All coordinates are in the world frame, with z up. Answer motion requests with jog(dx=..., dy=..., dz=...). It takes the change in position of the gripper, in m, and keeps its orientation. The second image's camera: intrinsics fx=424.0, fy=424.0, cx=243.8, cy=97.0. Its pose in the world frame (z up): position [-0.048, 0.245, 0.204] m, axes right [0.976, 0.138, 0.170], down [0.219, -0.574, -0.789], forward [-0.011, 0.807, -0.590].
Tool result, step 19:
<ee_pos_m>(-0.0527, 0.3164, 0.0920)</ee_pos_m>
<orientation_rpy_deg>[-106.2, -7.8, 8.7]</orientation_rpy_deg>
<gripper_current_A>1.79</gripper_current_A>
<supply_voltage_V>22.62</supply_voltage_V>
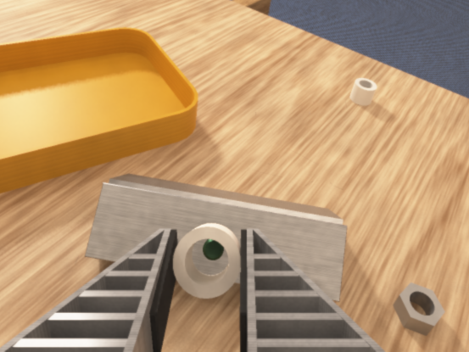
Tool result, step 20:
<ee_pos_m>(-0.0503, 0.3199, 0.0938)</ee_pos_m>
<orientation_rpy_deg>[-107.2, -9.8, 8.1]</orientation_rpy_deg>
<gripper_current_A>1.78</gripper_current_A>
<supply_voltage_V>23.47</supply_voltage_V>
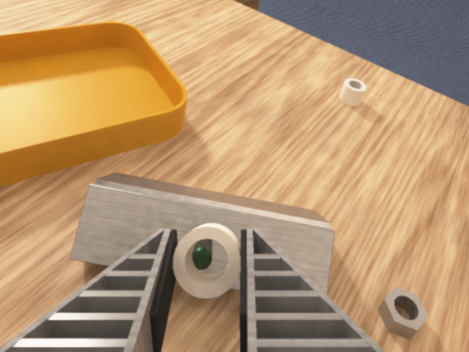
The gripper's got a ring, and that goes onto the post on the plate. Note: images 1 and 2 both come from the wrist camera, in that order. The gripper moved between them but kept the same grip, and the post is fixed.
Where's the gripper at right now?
(-0.0503, 0.3199, 0.0938)
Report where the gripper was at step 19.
(-0.0527, 0.3164, 0.0920)
